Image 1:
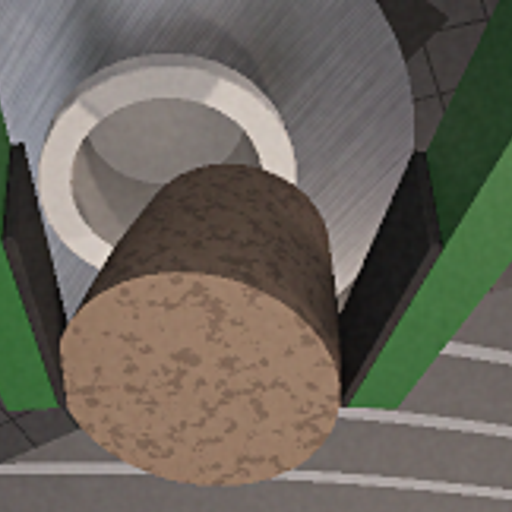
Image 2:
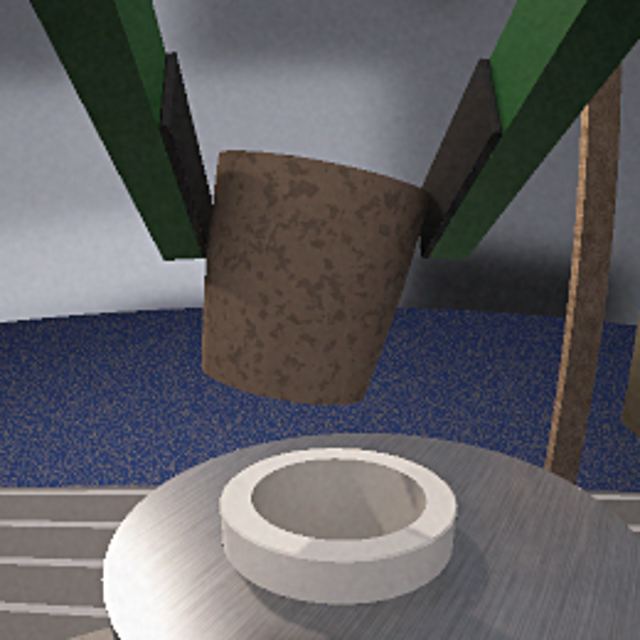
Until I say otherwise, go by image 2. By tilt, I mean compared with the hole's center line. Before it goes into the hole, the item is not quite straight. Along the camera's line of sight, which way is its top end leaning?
Away from the camera

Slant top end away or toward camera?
toward

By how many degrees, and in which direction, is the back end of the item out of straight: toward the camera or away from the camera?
3°, away from the camera

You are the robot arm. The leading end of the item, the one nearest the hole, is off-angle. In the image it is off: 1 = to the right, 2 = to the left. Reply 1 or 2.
2

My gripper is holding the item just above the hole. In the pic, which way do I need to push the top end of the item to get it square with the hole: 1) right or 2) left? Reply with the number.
2

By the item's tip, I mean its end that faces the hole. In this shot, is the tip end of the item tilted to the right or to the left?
It's tilted to the left.

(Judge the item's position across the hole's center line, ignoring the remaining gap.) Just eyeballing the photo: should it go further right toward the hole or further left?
It should go further right.
